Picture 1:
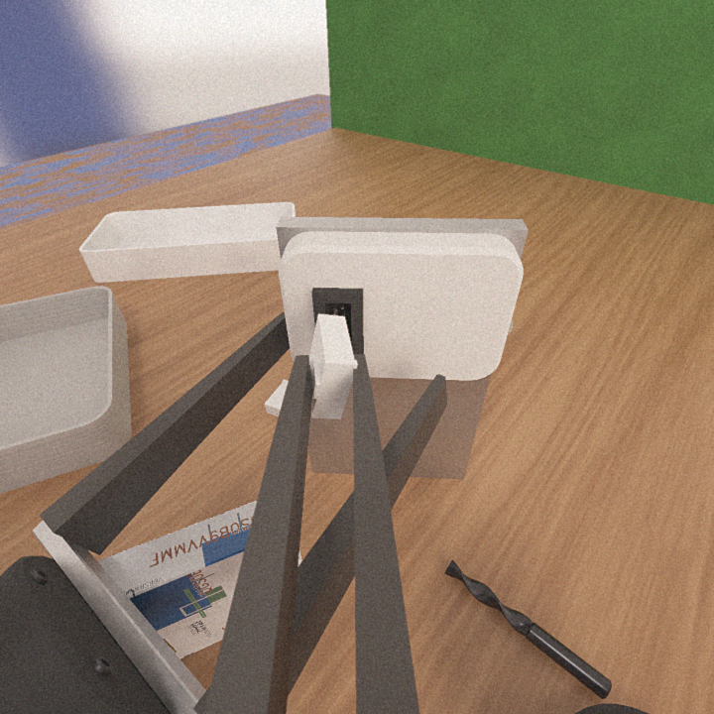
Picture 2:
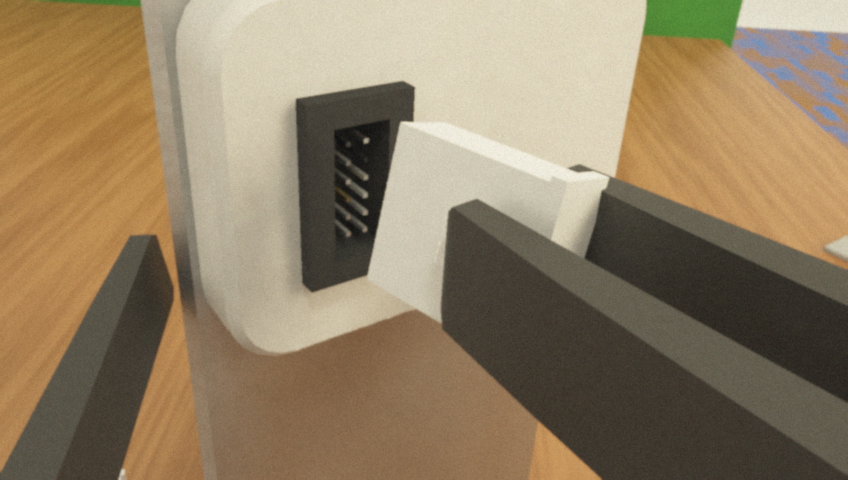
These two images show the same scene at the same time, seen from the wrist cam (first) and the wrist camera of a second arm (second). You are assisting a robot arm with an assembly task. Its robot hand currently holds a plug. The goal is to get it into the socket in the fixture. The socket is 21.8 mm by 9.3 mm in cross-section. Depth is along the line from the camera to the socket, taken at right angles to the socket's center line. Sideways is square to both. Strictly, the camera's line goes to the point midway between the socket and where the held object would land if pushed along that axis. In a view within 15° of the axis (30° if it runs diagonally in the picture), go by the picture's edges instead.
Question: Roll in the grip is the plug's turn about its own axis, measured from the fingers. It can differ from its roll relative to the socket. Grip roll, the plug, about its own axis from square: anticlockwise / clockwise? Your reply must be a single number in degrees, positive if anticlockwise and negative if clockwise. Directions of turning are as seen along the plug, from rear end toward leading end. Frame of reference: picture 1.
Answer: -14
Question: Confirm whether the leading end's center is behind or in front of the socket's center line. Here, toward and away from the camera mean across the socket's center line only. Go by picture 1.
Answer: in front
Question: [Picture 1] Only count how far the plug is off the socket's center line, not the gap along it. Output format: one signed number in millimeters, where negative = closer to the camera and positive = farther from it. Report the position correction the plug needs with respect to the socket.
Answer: 5.6
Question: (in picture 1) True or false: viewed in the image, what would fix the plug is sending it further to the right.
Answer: True
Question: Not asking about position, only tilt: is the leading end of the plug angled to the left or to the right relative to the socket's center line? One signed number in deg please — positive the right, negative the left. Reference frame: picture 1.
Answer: -12
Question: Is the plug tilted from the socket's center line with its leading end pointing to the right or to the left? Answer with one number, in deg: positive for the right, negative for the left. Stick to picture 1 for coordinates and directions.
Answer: -12
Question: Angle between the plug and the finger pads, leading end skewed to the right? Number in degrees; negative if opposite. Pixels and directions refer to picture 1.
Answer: -8
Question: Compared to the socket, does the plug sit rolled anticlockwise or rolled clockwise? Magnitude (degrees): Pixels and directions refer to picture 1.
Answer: clockwise, 14°
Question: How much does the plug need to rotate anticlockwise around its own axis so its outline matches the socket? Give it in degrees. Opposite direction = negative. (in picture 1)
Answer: 14
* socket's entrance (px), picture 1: (338, 327)
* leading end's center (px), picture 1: (325, 340)
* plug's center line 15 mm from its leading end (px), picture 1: (330, 371)
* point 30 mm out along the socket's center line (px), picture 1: (329, 385)
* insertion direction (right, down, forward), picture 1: [0.06, -0.66, 0.75]
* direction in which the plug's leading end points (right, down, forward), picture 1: [-0.15, -0.65, 0.74]
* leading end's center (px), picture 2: (404, 200)
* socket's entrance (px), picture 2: (362, 192)
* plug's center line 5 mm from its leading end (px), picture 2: (432, 214)
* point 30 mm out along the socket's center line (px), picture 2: (487, 288)
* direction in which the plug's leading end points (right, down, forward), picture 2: [-0.73, -0.37, 0.58]
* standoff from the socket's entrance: 15.4 mm
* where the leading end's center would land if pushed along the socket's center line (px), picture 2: (345, 158)
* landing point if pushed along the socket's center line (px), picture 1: (330, 313)
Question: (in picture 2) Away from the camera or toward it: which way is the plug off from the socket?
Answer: toward
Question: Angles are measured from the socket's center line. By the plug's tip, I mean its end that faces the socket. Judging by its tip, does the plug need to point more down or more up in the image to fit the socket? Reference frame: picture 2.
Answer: up
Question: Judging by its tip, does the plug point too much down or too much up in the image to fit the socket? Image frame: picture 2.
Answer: down
